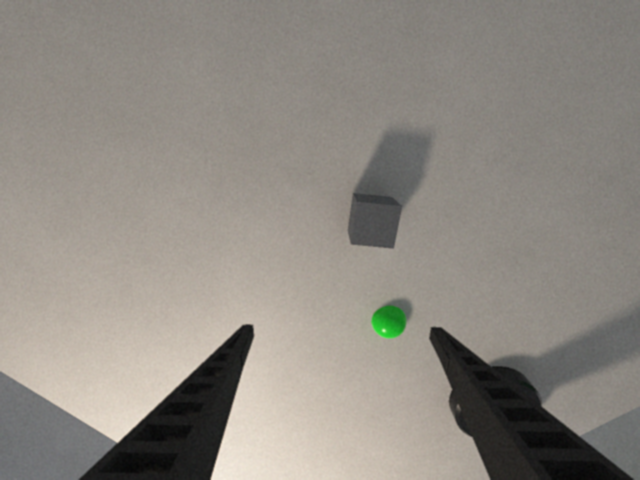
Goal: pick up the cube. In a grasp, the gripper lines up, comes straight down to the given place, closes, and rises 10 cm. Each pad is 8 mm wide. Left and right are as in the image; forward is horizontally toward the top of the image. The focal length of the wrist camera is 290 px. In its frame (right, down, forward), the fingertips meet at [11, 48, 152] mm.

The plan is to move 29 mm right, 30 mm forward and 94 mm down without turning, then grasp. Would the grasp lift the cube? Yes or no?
Yes
